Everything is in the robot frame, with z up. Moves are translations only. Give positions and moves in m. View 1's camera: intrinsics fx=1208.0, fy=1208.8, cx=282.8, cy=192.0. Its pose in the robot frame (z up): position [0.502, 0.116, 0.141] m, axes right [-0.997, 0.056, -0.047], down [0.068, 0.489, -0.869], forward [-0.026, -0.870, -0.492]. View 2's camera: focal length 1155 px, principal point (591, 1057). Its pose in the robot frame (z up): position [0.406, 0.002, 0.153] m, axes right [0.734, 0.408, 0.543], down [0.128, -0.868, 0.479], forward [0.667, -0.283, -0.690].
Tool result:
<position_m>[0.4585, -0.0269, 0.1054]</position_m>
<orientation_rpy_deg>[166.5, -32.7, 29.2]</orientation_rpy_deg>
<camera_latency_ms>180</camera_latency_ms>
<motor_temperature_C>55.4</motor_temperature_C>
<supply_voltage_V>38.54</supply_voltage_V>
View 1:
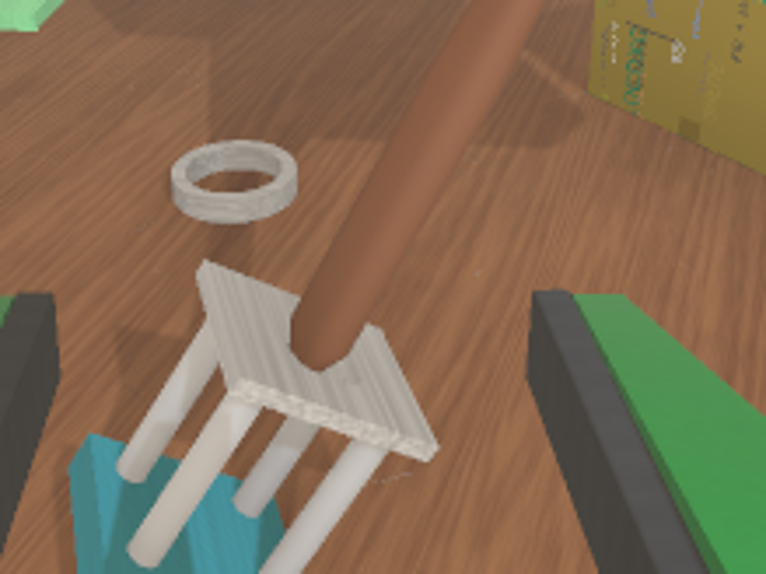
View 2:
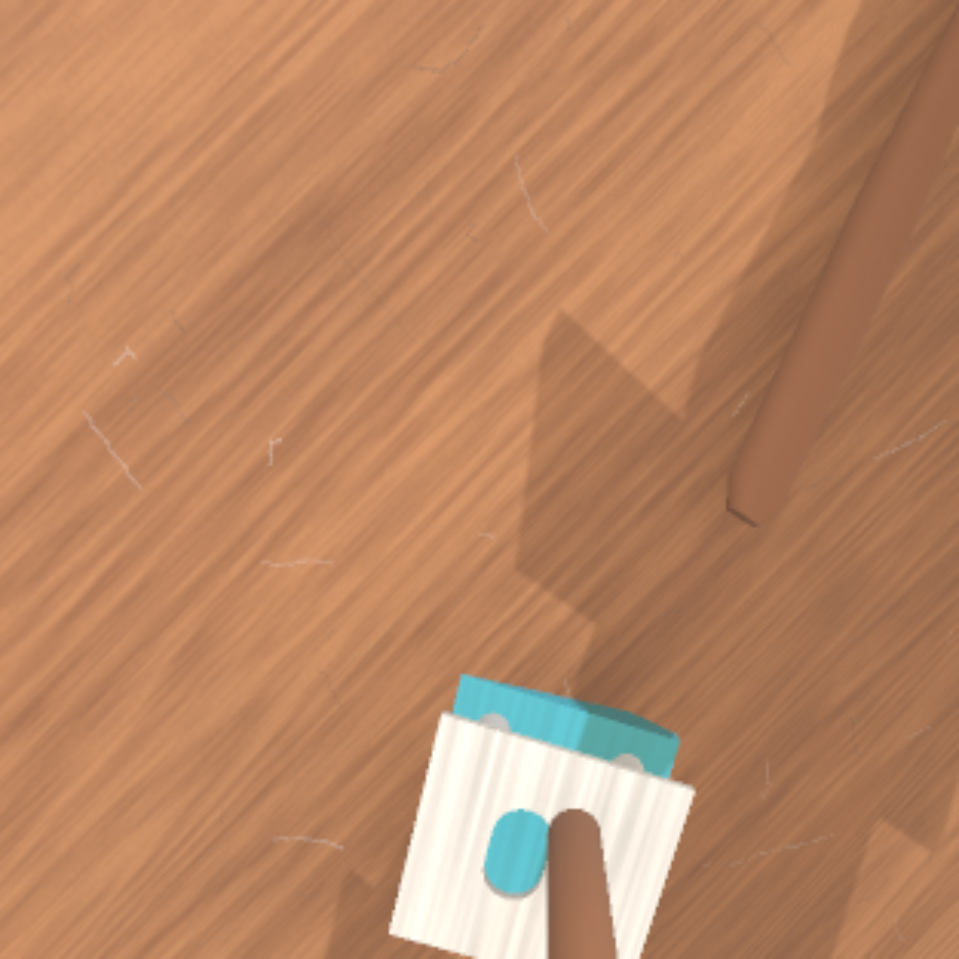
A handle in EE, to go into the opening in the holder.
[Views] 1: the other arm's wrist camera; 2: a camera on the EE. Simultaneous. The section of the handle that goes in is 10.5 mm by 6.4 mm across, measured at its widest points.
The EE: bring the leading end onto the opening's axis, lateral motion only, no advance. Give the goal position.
[0.4540, -0.0314, 0.1020]
